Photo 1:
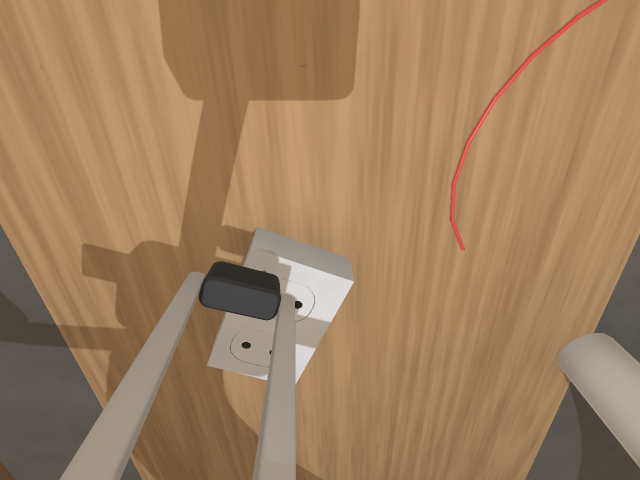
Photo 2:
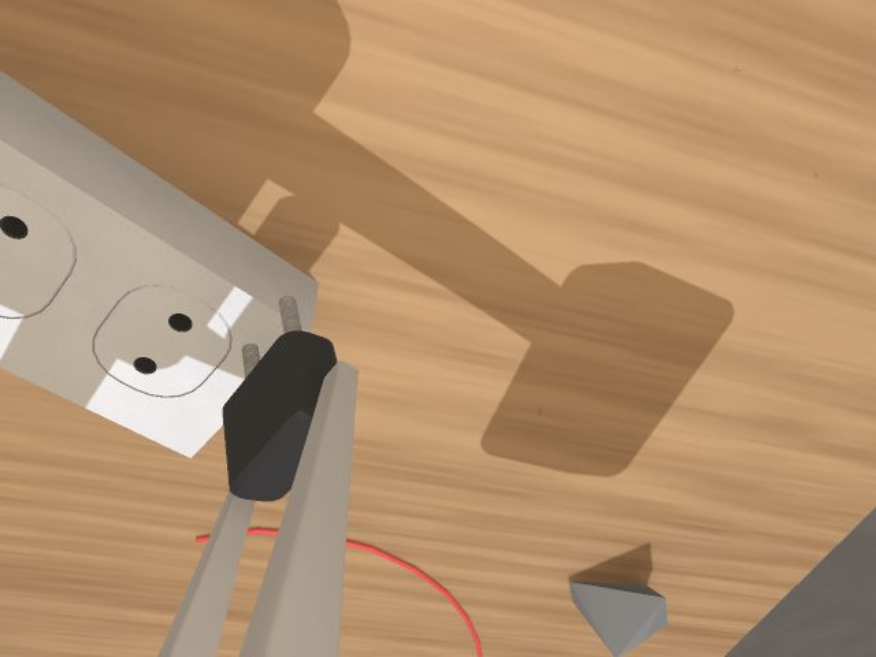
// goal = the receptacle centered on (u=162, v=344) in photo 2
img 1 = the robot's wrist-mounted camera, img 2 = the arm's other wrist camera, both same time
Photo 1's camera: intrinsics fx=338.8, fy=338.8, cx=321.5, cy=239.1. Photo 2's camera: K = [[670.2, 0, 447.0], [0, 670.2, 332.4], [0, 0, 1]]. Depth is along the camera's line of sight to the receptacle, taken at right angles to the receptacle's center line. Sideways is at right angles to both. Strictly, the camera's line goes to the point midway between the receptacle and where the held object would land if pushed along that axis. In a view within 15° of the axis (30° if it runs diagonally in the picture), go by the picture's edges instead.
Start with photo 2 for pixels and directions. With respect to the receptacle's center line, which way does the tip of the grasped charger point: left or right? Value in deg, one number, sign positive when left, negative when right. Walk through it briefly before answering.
Tip at (268, 324)
30 mm back along its center line: (282, 415)
If it were straight, that would be at (248, 402)
The difference has a component of 37.9 px right
At about 4.45 px/mm, that's 37.9 / 4.45 = 8.5 mm
Its tail end leans asin(8.5 / 30) = 16° that way, so its tip points left
Answer: 16
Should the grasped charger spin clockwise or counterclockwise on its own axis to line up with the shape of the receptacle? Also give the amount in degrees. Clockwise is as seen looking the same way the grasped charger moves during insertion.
4° clockwise
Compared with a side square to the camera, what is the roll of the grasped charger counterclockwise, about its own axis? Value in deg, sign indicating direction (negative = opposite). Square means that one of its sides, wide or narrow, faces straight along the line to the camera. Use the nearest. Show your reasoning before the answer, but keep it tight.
Across its tip, its midline runs from (260, 322) to (275, 326)
Square to the camera, that would run from (259, 325) to (276, 323)
So it's rolled about 36° clockwise
Answer: -36
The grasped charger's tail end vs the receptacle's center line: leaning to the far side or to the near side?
Far side
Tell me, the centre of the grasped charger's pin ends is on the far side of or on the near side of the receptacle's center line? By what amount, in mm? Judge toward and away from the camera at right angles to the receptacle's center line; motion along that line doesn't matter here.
20.9 mm to the near side
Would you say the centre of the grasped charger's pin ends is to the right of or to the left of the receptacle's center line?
Right
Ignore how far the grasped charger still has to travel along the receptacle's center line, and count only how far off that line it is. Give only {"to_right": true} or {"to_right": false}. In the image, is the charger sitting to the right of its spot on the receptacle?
{"to_right": true}
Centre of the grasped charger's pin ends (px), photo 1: (246, 269)
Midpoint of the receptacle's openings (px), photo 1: (282, 300)
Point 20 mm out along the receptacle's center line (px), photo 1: (280, 323)
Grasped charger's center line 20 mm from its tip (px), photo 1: (244, 282)
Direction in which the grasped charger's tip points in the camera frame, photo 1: [-0.15, -0.22, 0.96]
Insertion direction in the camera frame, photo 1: [-0.04, -0.48, 0.88]
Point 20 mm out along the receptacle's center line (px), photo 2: (140, 393)
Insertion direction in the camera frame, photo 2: [-0.07, -0.59, 0.80]
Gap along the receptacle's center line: 4.4 mm
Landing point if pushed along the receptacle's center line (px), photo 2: (270, 314)
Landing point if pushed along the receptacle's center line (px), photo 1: (248, 265)
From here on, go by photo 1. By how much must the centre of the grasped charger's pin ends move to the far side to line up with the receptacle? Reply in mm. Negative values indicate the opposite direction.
21.2
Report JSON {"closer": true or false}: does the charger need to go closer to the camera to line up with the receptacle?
{"closer": false}
